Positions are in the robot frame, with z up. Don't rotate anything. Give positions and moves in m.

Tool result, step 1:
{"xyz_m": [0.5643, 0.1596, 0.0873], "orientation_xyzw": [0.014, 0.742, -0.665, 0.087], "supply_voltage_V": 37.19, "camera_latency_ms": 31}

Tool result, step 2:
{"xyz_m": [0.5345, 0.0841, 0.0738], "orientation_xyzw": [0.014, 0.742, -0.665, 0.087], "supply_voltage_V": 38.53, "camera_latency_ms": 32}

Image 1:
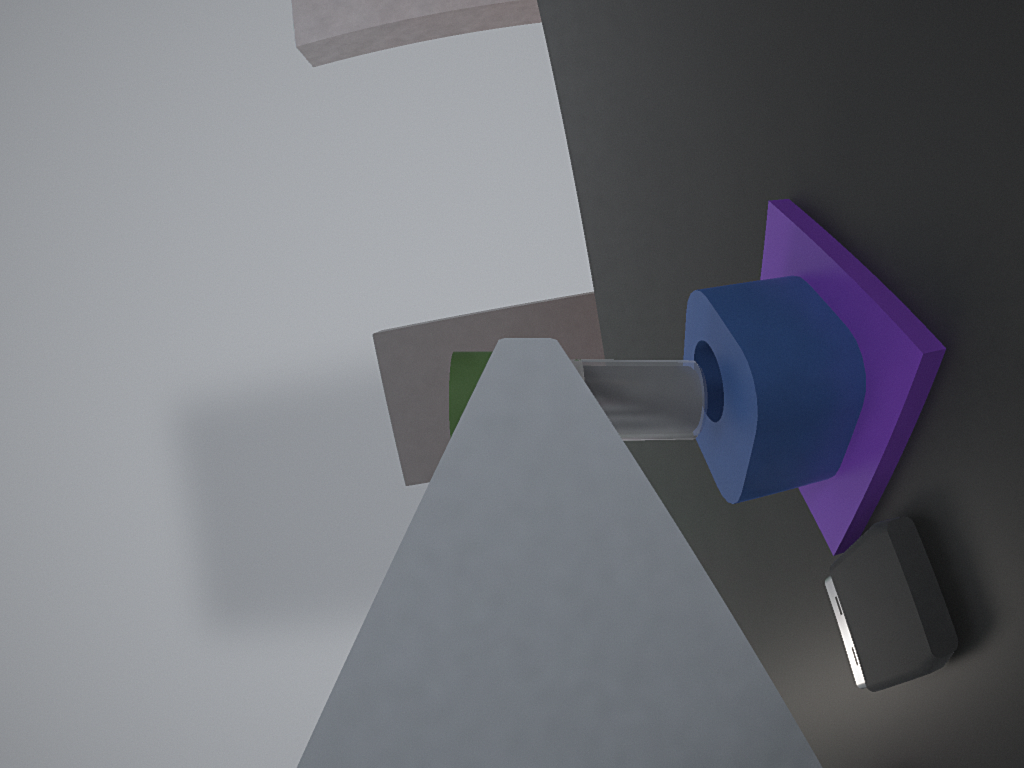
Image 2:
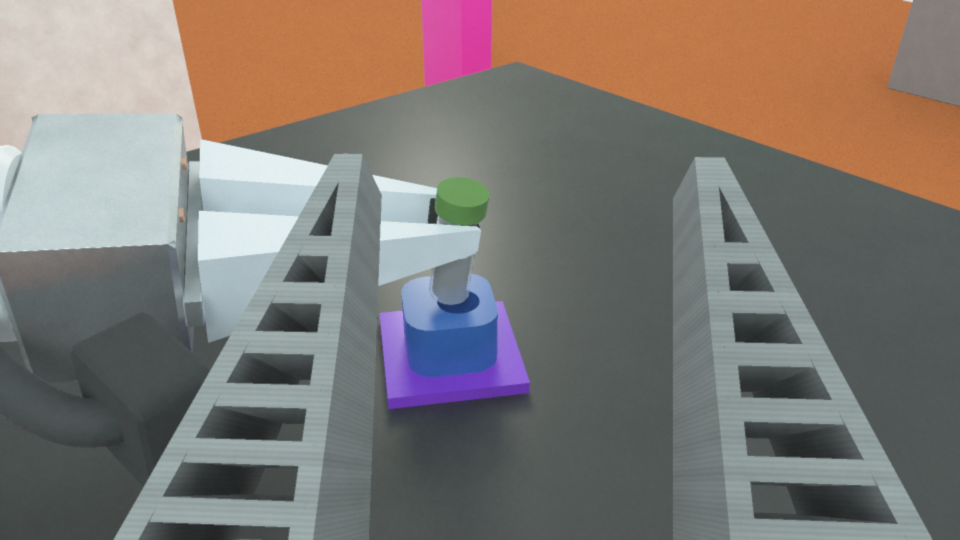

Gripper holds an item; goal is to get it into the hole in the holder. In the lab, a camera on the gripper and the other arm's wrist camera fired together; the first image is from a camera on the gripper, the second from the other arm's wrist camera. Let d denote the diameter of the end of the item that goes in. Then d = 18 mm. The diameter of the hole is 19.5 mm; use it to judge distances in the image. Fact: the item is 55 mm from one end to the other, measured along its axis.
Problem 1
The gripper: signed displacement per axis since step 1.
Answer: [-0.0298, -0.0755, -0.0135]
